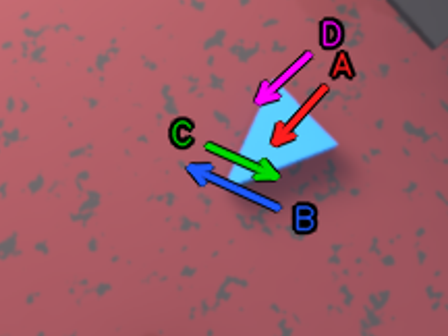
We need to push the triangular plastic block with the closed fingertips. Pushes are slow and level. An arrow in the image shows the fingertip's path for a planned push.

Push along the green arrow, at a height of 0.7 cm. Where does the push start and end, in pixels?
From (208, 145) to (275, 176)

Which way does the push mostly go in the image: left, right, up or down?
right

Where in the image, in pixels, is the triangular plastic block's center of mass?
(278, 138)

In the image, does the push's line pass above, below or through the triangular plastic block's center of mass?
Below it

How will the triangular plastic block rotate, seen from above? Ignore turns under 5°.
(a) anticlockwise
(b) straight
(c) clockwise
a
